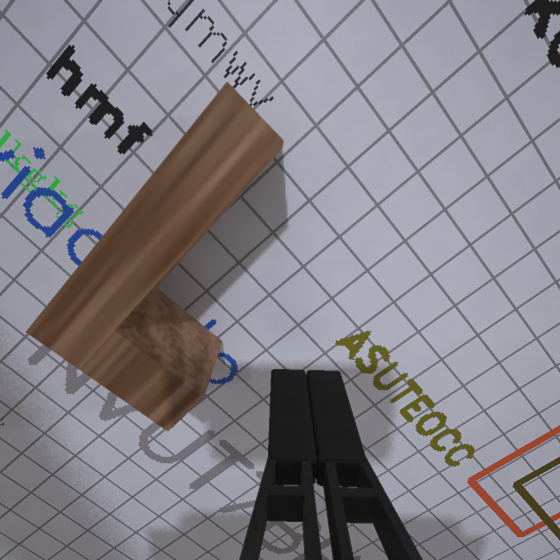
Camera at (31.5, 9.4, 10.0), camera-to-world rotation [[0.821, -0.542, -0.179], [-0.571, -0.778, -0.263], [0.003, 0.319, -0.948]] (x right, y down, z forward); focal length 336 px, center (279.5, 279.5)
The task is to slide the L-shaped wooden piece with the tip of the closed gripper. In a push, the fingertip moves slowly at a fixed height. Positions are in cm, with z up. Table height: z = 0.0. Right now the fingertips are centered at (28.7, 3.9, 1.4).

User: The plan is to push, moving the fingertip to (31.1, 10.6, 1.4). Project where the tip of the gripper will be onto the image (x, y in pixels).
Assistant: (236, 131)

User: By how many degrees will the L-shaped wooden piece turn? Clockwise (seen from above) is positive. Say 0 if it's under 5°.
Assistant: -21

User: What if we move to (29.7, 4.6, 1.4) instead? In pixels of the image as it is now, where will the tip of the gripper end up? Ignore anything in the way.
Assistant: (323, 346)
